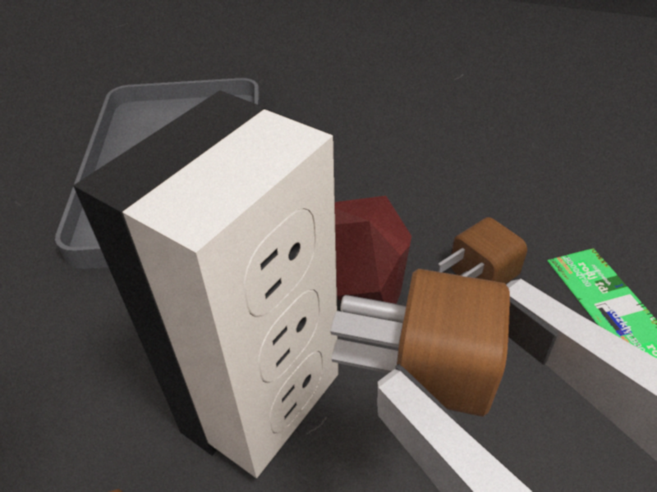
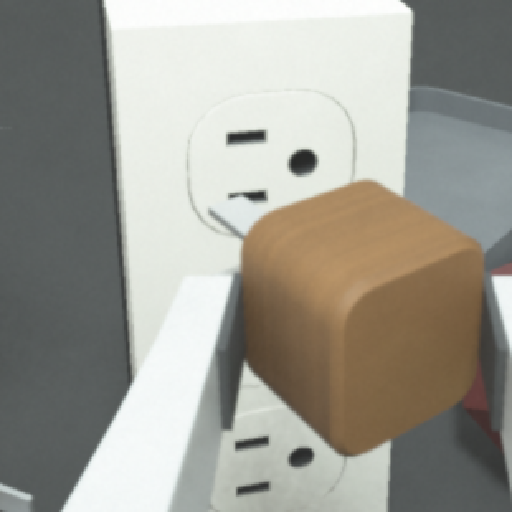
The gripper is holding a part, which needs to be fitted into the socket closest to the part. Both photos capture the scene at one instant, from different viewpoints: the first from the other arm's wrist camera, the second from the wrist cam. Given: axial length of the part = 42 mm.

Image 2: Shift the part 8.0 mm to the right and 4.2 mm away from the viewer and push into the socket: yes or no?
No. Swing the part's back end 19° to the left and 8° toward the viewer, pivoting on its tip. Then make that move, and guide it straight in.
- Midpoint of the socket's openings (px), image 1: [282, 263]
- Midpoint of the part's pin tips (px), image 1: [337, 320]
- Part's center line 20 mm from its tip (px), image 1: [412, 335]
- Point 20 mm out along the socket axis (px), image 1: [338, 292]
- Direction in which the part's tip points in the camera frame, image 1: [-0.97, -0.16, 0.18]
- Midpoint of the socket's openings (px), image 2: [273, 165]
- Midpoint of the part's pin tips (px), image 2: [252, 228]
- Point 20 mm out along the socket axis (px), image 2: [297, 212]
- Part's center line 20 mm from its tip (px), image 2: [322, 281]
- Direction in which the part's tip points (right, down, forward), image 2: [-0.61, -0.33, 0.72]
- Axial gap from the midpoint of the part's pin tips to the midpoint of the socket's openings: 25.7 mm
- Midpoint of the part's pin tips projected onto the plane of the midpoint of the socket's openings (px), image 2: [226, 165]
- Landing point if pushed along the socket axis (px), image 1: [262, 280]
